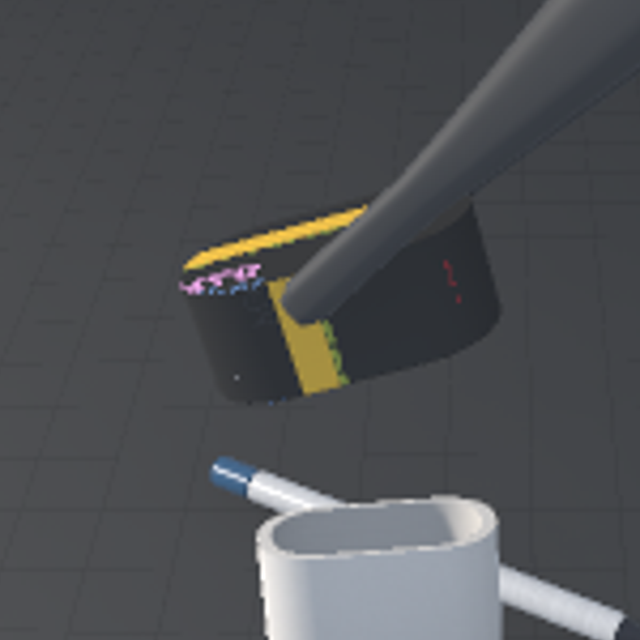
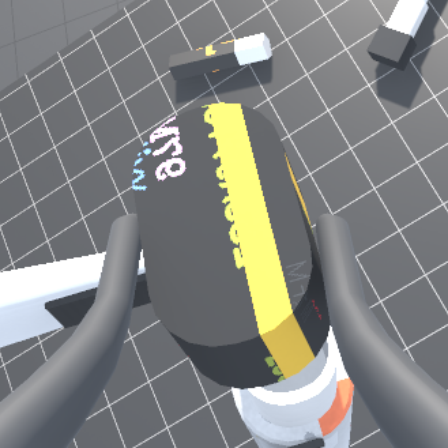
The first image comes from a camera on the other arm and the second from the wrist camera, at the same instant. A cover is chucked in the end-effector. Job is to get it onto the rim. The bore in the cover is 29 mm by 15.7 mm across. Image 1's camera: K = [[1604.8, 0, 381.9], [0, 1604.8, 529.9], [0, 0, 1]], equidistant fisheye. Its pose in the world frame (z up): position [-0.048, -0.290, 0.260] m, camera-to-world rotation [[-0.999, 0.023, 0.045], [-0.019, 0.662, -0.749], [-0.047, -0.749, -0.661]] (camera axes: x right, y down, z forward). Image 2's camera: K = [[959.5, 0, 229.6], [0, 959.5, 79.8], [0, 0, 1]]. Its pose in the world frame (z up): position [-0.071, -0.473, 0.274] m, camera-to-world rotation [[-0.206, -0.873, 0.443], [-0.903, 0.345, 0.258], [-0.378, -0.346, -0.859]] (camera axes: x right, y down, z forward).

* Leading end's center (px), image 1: (359, 345)
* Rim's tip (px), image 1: (376, 527)
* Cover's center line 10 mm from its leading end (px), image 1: (332, 264)
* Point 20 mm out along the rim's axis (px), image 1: (363, 363)
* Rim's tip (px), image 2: (271, 307)
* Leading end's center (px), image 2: (244, 265)
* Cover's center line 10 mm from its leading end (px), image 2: (224, 227)
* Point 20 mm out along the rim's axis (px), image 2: (262, 269)
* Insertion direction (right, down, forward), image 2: [0.10, 0.46, 0.88]
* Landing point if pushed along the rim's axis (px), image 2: (257, 309)
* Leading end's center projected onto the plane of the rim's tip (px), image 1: (374, 534)

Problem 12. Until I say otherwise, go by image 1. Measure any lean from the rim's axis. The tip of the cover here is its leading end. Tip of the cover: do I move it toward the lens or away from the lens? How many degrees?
Toward the lens, 6°

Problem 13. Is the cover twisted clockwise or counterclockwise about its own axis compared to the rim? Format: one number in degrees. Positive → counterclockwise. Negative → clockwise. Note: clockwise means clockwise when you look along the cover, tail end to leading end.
-3

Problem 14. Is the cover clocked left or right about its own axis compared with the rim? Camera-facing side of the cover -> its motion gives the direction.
Left

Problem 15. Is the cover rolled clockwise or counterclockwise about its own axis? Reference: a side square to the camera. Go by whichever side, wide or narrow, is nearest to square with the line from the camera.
Clockwise

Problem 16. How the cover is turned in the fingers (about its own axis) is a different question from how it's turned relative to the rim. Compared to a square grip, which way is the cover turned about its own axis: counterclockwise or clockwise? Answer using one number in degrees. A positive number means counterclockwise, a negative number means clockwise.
+11

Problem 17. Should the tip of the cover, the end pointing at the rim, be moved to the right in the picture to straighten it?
No

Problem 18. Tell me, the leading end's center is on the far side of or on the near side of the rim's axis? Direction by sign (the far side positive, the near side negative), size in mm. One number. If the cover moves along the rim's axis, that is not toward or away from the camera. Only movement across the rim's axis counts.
-2.0

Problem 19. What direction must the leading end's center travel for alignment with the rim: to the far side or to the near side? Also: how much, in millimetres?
Far side, 2.0 mm

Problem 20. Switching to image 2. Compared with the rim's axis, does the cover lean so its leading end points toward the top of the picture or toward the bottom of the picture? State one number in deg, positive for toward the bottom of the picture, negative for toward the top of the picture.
+10
